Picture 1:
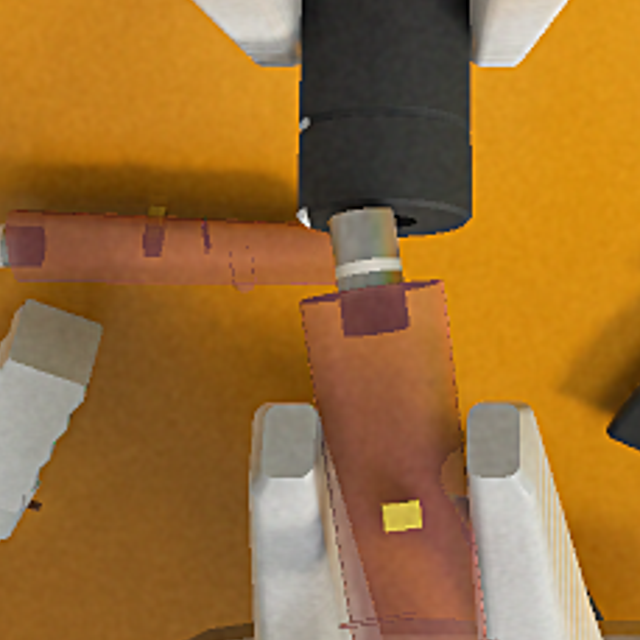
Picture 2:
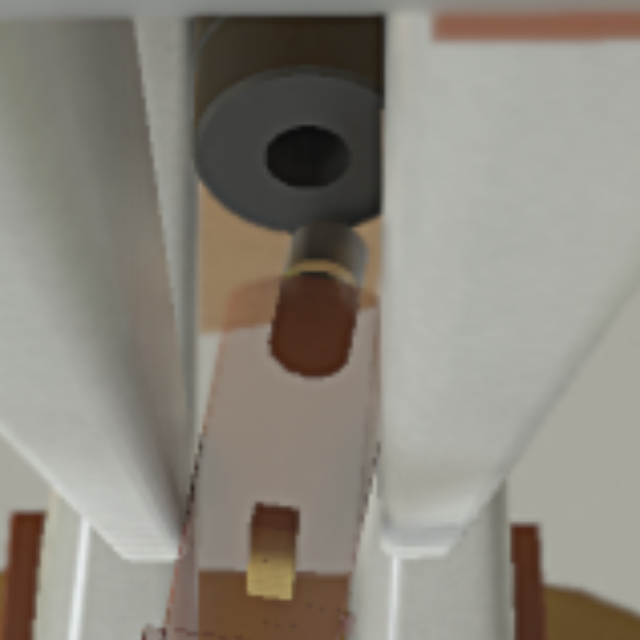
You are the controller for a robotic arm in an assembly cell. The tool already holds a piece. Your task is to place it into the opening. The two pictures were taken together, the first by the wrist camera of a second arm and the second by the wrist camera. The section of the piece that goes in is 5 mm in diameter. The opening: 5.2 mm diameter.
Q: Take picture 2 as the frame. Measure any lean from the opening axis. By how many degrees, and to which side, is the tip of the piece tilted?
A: 8° to the right
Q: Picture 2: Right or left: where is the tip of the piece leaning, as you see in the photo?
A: right
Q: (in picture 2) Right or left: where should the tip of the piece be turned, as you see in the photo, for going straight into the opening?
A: left
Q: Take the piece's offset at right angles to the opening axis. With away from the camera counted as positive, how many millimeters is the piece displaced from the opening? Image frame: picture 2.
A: 6.9 mm
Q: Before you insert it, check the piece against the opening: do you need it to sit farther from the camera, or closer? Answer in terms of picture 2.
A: Closer
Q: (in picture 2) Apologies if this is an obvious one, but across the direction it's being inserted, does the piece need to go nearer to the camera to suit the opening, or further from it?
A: nearer
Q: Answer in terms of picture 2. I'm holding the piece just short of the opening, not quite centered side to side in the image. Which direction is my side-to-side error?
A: Rightward.
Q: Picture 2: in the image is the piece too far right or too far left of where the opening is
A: too far right
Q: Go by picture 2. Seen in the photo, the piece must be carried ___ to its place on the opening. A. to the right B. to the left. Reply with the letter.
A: B
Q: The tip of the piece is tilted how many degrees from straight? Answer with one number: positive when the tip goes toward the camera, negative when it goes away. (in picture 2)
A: -3°
